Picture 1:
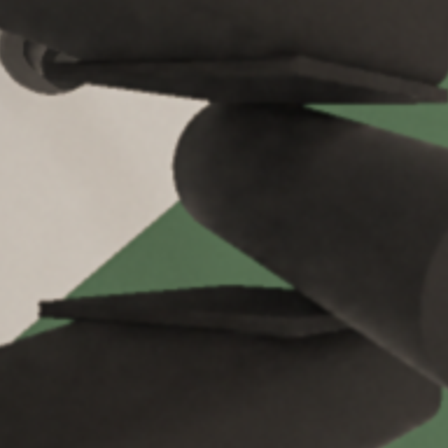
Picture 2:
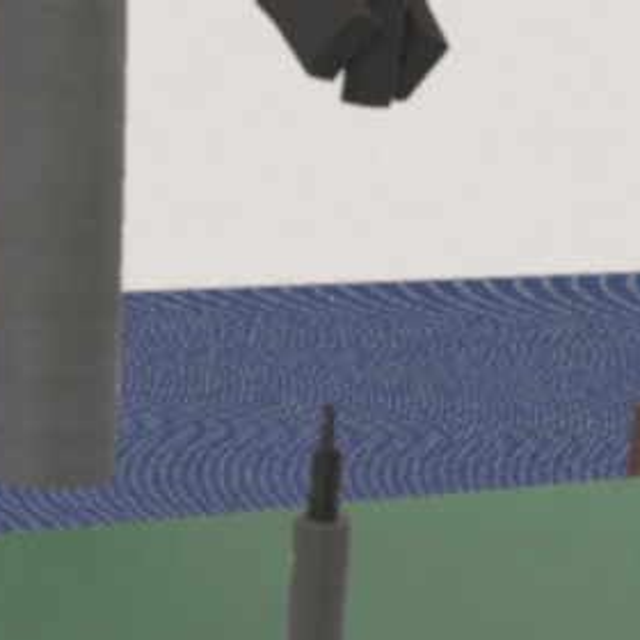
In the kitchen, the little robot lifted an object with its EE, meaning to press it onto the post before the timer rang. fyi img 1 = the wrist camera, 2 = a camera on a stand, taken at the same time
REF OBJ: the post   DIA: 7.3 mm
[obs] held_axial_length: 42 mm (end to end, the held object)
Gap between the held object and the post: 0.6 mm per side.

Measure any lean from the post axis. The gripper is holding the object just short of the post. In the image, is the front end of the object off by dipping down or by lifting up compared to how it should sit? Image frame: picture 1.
down

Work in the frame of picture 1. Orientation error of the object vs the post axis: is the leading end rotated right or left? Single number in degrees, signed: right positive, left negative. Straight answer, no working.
-2.3

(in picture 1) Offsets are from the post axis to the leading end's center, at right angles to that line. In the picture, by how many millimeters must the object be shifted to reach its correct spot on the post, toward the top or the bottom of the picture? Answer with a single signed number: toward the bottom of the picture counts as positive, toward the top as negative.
+2.7 mm

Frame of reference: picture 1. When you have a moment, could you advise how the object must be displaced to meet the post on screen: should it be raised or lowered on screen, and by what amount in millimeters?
Lowered, 2.7 mm
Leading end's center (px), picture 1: (246, 165)
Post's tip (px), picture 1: (82, 76)
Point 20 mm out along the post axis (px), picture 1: (112, 103)
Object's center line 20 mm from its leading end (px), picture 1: (349, 213)
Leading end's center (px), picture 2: (365, 104)
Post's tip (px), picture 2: (330, 404)
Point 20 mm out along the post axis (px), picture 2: (336, 315)
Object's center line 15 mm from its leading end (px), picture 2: (374, 34)
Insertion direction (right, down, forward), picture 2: [-0.07, 0.95, 0.29]
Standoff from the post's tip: 66.1 mm
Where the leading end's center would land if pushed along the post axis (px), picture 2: (344, 404)
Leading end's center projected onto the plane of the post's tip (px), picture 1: (95, 53)

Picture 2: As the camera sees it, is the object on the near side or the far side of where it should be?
the far side

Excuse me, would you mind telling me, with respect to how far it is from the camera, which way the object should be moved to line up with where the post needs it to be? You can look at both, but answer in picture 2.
Nearer the camera
